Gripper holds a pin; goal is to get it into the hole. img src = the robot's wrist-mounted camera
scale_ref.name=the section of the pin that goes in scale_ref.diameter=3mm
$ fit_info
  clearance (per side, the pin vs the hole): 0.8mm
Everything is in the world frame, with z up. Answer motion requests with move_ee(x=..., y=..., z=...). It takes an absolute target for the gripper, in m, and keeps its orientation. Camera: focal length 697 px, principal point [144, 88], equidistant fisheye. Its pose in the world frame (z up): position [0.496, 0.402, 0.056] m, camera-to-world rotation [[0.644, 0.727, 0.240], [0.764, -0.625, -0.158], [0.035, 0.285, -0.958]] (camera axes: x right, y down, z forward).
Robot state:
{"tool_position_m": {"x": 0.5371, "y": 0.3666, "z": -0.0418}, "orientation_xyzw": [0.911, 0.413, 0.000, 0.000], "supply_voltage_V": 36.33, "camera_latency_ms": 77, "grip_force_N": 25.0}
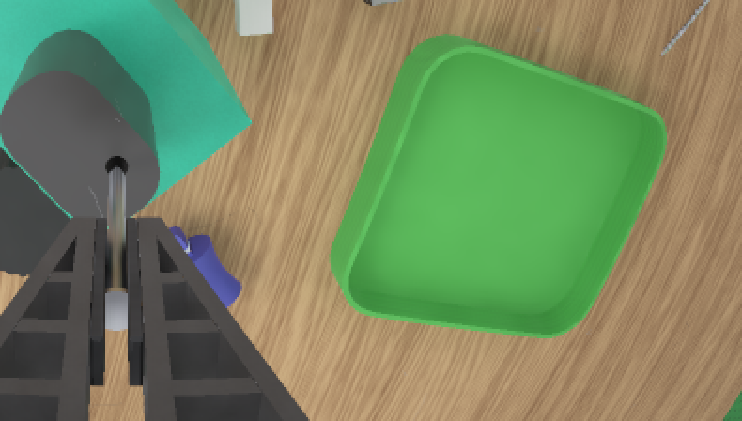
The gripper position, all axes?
{"x": 0.5371, "y": 0.3666, "z": -0.0418}

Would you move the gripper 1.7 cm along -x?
move_ee(x=0.5201, y=0.3666, z=-0.0418)

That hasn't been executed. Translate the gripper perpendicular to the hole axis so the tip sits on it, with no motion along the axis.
move_ee(x=0.5371, y=0.3666, z=-0.0418)
